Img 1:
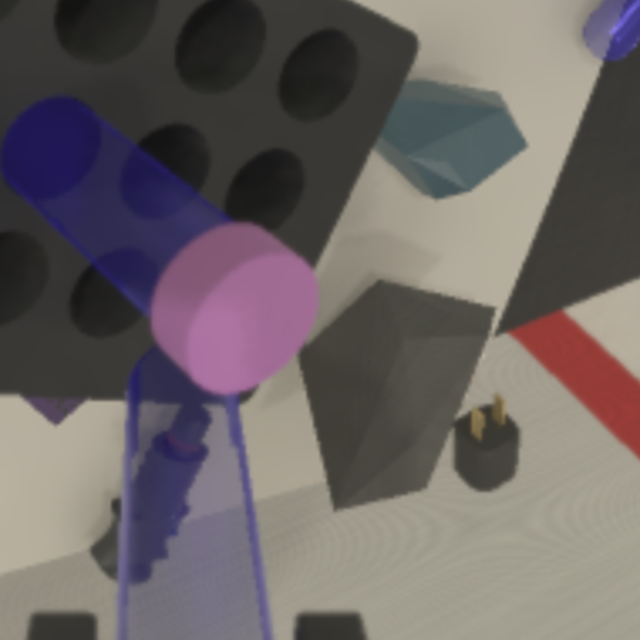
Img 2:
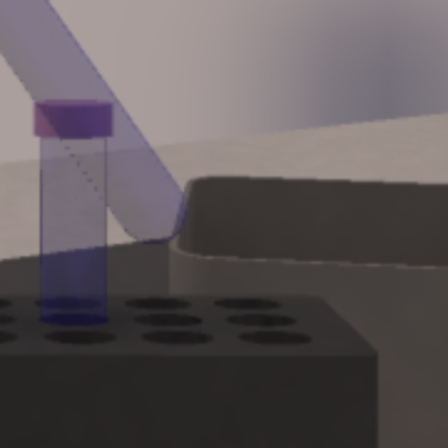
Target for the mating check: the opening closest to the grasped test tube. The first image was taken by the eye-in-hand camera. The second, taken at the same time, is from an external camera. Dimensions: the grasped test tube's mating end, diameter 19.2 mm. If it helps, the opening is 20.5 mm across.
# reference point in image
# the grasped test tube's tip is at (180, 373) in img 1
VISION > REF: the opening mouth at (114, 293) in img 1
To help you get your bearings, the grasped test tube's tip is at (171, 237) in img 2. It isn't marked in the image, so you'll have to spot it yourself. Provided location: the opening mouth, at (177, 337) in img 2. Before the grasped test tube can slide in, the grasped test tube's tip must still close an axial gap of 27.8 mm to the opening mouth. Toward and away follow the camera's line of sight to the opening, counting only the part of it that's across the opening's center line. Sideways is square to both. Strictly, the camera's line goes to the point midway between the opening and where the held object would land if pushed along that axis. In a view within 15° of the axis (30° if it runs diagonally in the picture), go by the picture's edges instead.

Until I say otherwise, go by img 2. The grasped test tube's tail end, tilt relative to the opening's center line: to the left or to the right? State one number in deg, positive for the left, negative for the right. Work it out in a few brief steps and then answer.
Tip at (171, 237)
50 mm back along its center line: (67, 87)
If it were straight, that would be at (171, 55)
The difference has a component of 104.2 px to the left
At about 3.65 px/mm, that's 104.2 / 3.65 = 28.5 mm
Its tail end leans asin(28.5 / 50) = 35° that way, so its tip points to the right
So: 35
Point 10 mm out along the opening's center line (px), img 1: (140, 318)
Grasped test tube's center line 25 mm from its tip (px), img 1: (183, 431)
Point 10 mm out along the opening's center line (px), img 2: (177, 301)
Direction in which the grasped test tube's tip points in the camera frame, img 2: [0.57, 0.82, -0.05]
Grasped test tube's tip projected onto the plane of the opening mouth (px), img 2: (172, 338)
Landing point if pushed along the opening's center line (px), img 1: (105, 299)
